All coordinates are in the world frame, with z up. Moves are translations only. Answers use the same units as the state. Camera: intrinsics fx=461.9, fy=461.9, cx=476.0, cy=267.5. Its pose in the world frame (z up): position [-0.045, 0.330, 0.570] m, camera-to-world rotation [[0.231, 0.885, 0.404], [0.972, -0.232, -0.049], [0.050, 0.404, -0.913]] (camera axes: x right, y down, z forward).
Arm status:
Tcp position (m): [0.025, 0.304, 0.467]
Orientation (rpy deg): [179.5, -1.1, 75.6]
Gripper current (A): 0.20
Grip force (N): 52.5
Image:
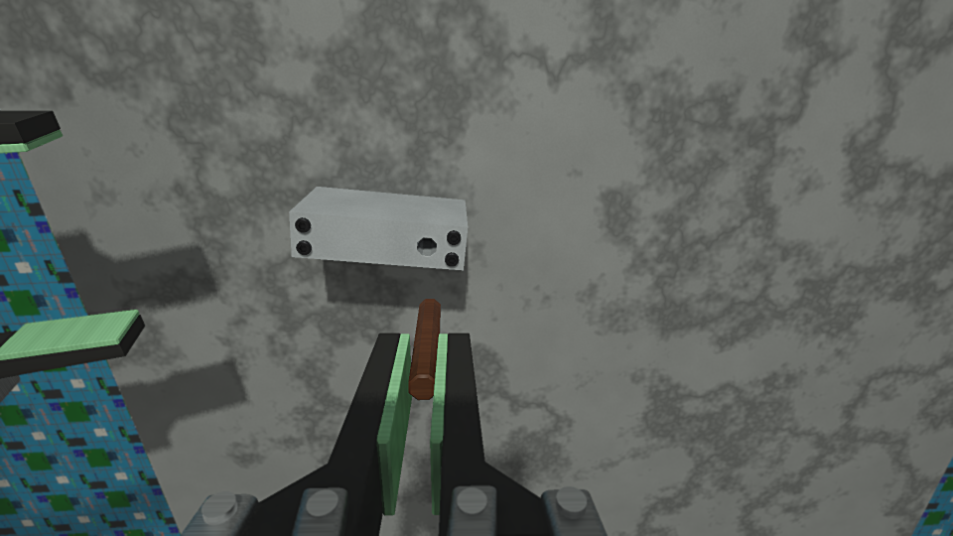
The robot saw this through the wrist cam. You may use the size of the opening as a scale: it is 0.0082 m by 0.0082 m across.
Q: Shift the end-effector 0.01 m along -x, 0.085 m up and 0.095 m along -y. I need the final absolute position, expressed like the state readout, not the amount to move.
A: [0.015, 0.209, 0.552]
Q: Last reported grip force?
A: 52.5 N
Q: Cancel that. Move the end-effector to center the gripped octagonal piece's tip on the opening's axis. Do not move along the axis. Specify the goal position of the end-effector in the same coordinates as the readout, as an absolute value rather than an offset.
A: [0.018, 0.303, 0.467]
